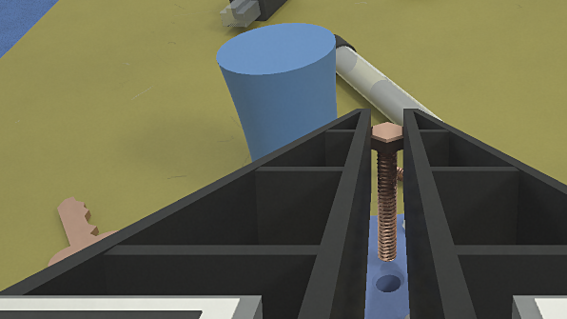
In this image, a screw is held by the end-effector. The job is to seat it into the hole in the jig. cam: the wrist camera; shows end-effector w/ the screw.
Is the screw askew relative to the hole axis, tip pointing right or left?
Left
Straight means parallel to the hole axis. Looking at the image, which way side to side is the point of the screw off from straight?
Left
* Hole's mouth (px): (388, 280)
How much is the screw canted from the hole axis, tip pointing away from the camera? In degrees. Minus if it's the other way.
0
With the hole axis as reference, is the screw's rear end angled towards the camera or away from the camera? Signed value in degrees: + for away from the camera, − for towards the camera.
0
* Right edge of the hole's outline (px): (400, 279)
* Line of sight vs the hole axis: 47 degrees
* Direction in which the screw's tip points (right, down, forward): [0.00, 0.83, 0.55]
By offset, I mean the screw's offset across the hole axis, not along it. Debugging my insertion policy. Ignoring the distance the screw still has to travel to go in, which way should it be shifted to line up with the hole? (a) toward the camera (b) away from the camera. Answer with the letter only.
a
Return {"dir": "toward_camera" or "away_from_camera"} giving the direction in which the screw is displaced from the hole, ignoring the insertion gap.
{"dir": "away_from_camera"}
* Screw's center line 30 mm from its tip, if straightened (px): (372, 134)
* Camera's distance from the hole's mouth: 15.0 cm
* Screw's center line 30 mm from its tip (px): (387, 133)
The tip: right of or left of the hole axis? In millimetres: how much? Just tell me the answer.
0 mm
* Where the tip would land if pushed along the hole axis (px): (388, 265)
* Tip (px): (387, 256)
